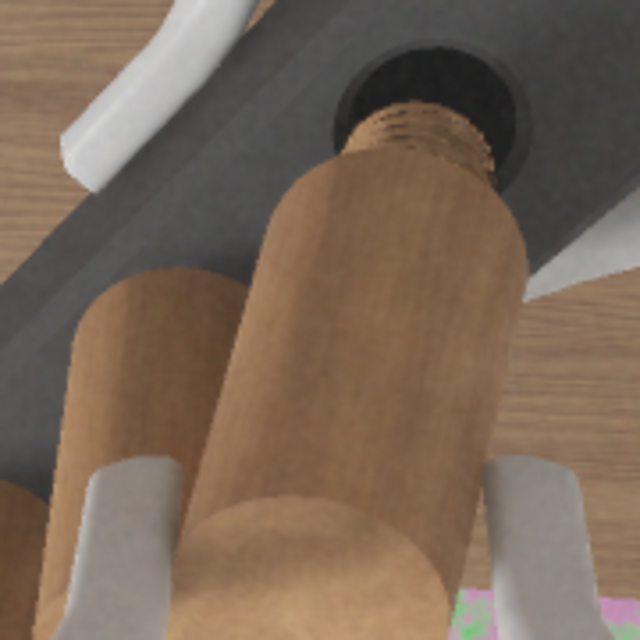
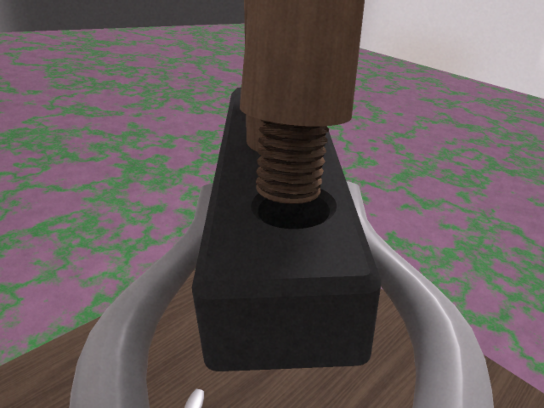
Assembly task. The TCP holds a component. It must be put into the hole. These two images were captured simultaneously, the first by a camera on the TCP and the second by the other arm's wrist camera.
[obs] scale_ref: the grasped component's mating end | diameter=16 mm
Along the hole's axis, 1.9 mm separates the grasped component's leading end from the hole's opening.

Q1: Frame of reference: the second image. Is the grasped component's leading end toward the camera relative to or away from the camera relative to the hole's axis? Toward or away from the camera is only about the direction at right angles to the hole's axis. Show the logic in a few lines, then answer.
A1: The second image: tip at (287, 191), hole at (293, 204)
The first image: tip at (419, 169), hole at (432, 133)
Let g be the gap along the axis, d the offset away from the second image's camera, and s the offset to the right in the second image
s ≈ -1.4 mm
In the second image it looks 3.2 mm out along the axis: 0.85 g + 0.53 d = 3.2
In the first image it looks -1.7 mm across the axis (right is positive): -0.81 d - 0.59 s = -1.7
Solving: g = 1.8 mm, d = 3.1 mm
=> Away

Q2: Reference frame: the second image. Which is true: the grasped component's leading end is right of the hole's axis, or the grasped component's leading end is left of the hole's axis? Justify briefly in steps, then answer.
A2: Tip at (287, 191), hole at (293, 204)
Gap along the axis ≈ 1.9 mm
Pushed straight in, it lands at (287, 197)
Its miss has a component of 5.7 px left
Scale that way ≈ 4.16 px/mm
Offset = 5.7 / 4.16 = 1.4 mm
=> Left

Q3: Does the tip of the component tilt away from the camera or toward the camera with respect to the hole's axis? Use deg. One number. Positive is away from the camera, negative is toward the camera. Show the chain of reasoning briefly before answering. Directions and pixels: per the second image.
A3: If it were straight, the component would be seen about 60° from end-on
It's seen about 67° from end-on
Its rear end leans 67 - 60 = 7° away from the camera, so its tip points toward the camera
=> -7

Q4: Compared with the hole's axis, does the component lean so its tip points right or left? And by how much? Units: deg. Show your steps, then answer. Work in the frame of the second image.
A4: Tip at (287, 191)
30 mm back along its center line: (300, 61)
If it were straight, that would be at (286, 64)
The difference has a component of 14.0 px right
At about 4.81 px/mm, that's 14.0 / 4.81 = 2.9 mm
Its rear end leans asin(2.9 / 30) = 6° that way, so its tip points left
=> Left, 6°

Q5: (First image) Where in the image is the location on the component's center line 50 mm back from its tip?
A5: (344, 464)

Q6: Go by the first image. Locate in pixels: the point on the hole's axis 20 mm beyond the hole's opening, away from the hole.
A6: (441, 231)

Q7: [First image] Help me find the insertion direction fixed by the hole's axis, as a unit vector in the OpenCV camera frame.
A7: [0.03, -0.62, 0.78]

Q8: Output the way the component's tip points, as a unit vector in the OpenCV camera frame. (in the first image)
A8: [0.18, -0.63, 0.76]

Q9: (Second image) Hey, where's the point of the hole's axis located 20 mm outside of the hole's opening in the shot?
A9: (293, 124)

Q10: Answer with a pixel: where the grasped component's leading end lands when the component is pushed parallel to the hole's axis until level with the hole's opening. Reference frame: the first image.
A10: (418, 161)

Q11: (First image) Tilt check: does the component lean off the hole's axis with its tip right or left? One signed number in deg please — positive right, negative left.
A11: +9

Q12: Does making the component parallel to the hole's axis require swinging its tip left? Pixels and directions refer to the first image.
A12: Yes
